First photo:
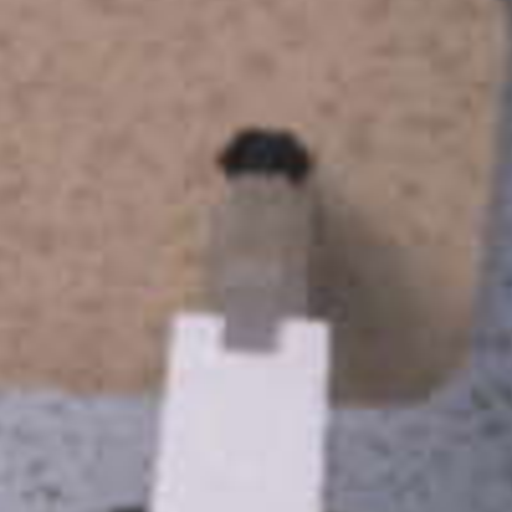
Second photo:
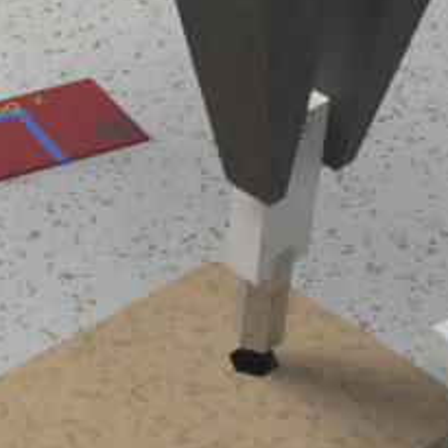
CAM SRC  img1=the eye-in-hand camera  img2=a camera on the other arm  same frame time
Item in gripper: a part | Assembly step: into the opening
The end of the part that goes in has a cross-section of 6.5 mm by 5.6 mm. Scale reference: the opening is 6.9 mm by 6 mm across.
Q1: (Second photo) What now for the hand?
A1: It's lined up and straight, so slide it straight in.
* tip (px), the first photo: (262, 204)
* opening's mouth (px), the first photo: (265, 162)
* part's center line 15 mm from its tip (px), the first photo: (248, 375)
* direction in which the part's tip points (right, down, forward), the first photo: [0.00, -0.63, 0.78]
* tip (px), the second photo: (257, 337)
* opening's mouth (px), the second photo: (254, 360)
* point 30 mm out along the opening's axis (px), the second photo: (277, 170)
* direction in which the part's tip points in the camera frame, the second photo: [0.05, 0.79, 0.61]
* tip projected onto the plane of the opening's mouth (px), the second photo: (254, 360)
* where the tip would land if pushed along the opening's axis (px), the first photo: (265, 163)
